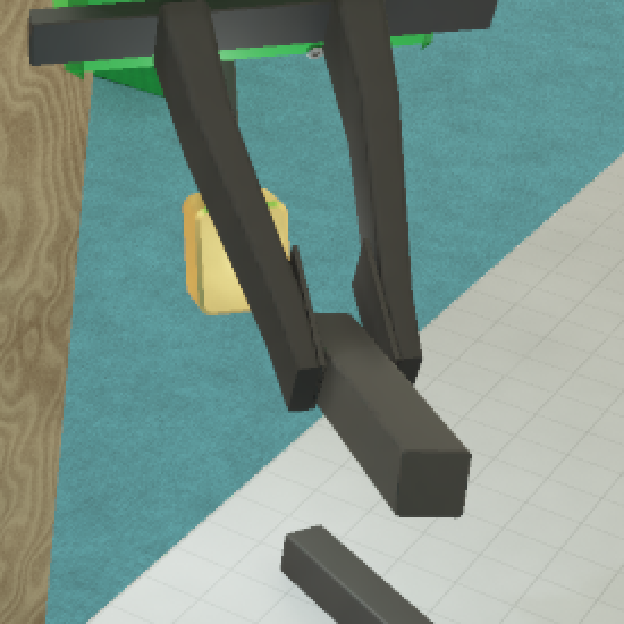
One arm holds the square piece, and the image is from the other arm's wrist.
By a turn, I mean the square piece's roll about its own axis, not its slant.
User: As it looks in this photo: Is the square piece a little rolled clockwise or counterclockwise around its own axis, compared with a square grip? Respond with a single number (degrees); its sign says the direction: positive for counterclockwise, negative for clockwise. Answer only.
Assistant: -8

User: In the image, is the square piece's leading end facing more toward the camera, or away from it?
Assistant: toward

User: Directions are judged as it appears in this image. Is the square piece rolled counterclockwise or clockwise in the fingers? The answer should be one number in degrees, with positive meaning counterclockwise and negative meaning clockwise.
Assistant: -8
